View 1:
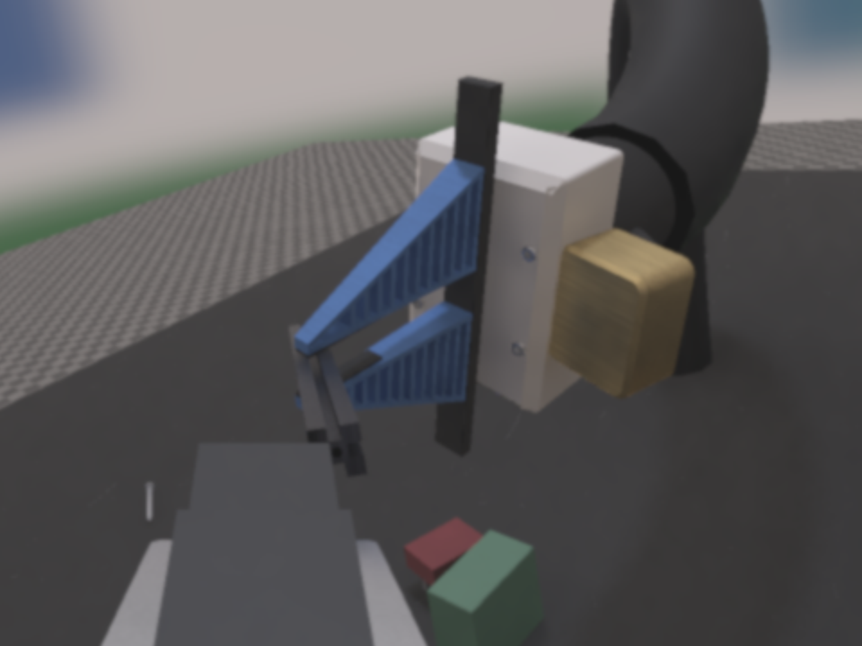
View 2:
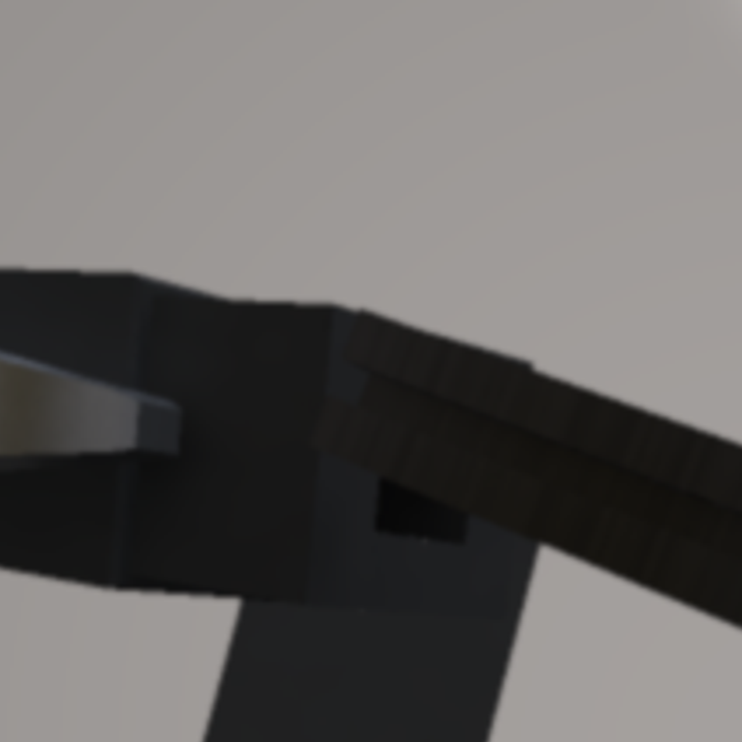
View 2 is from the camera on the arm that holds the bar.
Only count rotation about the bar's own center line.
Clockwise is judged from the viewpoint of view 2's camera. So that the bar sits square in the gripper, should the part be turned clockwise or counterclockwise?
Counterclockwise
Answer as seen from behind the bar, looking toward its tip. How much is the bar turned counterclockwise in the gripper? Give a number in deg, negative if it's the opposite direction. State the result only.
-6.9
